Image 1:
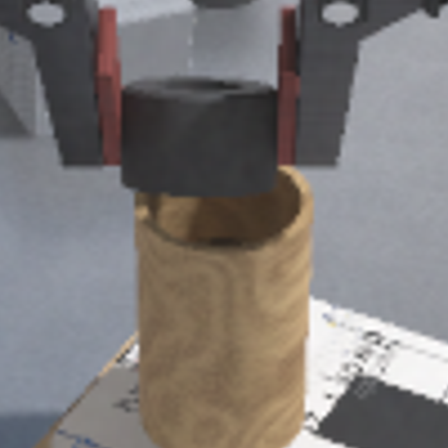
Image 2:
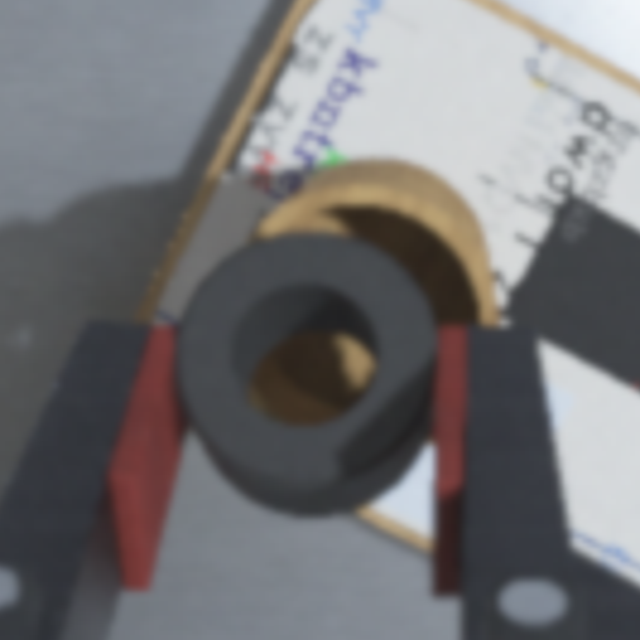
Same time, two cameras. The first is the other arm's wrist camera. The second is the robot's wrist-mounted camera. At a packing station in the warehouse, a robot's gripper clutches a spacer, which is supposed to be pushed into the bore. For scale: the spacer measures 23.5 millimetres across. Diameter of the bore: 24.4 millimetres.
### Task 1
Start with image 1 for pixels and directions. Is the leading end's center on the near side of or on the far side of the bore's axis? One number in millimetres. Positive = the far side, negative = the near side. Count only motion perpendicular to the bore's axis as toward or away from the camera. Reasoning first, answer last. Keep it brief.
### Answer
Leading end at (198, 183), bore at (223, 198)
Gap along the axis ≈ 6.9 mm
Pushed straight in, it lands at (198, 220)
Its miss has a component of 21.7 px to the near side
Scale that way ≈ 3.85 px/mm
Offset = 21.7 / 3.85 = 5.6 mm
So: -5.6

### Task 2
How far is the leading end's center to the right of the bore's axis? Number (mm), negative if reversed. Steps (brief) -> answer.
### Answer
Leading end at (198, 183), bore at (223, 198)
Gap along the axis ≈ 6.9 mm
Pushed straight in, it lands at (198, 220)
Its miss has a component of 25.1 px left
Scale that way ≈ 6.49 px/mm
Offset = 25.1 / 6.49 = 3.9 mm
So: -3.9

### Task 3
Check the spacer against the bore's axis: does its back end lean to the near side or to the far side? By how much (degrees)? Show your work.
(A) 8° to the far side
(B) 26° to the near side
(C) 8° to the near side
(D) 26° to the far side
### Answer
If it were straight, the spacer would be seen about 54° from end-on
It's seen about 80° from end-on
Its back end leans 80 - 54 = 26° to the far side, so its leading end points to the near side
So: D

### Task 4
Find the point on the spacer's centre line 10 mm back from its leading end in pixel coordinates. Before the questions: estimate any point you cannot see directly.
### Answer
(199, 118)

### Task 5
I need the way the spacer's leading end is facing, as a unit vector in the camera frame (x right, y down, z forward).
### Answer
[-0.02, 0.99, 0.17]

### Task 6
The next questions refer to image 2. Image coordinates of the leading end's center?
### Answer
(314, 397)

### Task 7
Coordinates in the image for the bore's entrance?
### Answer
(358, 326)

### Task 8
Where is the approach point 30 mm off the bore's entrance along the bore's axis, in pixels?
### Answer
(338, 385)

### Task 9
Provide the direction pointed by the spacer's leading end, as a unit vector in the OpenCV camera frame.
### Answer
[0.00, 0.25, 0.97]

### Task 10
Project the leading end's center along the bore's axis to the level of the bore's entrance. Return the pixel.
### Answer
(320, 383)

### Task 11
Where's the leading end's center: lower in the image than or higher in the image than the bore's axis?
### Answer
Lower

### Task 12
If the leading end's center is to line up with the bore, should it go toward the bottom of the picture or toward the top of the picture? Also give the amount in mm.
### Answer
Up, 5.6 mm

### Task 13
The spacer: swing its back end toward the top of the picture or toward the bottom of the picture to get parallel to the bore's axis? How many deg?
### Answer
Down, 26°

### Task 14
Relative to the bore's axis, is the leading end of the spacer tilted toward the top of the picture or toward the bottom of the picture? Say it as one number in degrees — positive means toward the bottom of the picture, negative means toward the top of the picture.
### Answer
26
